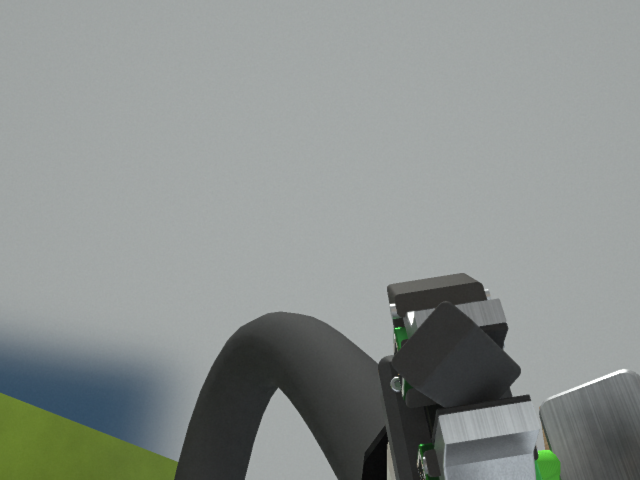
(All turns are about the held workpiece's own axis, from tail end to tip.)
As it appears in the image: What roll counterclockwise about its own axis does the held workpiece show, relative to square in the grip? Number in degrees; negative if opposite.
32
